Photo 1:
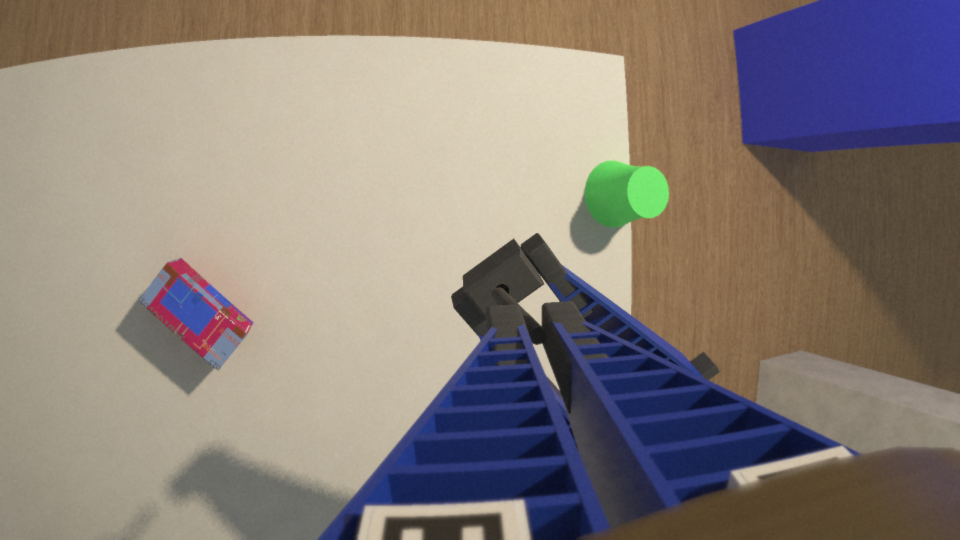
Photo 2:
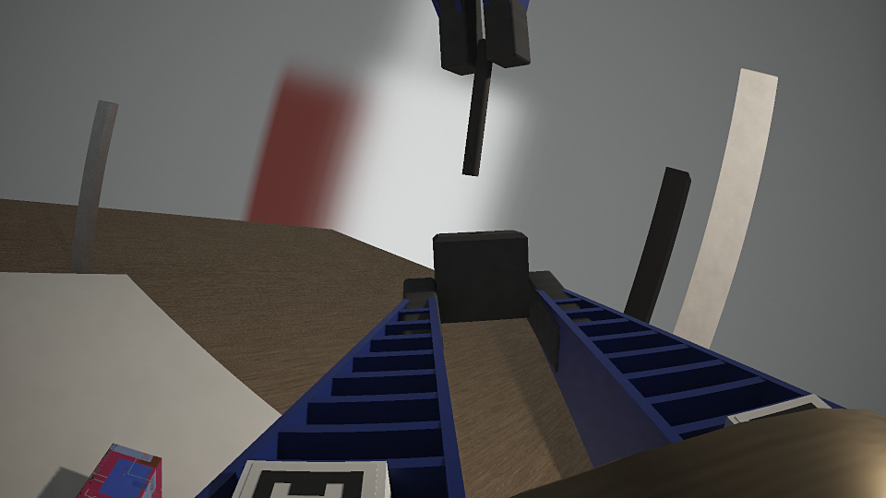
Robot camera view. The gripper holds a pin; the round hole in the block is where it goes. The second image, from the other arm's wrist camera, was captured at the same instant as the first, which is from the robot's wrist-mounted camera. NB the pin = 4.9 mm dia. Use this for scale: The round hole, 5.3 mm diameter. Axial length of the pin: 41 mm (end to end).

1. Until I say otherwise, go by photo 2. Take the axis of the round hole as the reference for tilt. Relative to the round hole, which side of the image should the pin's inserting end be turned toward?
Right
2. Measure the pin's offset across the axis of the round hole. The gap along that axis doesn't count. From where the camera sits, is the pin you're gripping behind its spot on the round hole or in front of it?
Behind
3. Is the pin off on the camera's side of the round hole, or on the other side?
the other side
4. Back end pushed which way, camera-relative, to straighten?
Away from the camera.
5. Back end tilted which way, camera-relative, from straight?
Toward the camera.
